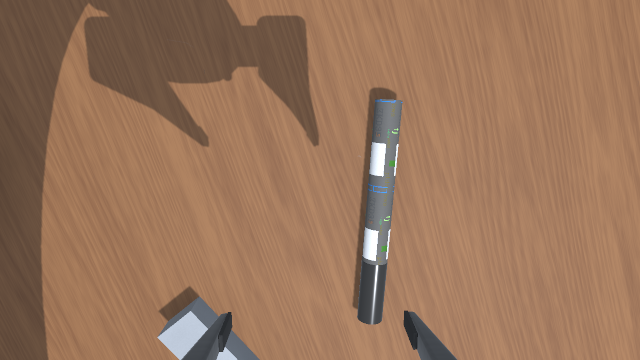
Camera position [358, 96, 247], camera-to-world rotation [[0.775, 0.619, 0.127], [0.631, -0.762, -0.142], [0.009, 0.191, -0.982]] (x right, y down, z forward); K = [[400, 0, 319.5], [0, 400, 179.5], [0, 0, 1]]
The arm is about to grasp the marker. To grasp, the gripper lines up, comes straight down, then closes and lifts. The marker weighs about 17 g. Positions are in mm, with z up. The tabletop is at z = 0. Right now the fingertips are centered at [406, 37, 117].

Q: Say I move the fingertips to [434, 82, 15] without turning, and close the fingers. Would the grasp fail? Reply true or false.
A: true

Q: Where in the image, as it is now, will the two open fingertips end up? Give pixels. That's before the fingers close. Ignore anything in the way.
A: [349, 202] and [450, 201]

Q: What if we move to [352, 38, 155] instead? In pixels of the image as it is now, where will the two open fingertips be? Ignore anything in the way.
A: [25, 274] and [275, 272]

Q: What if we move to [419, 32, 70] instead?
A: [267, 291] and [395, 289]
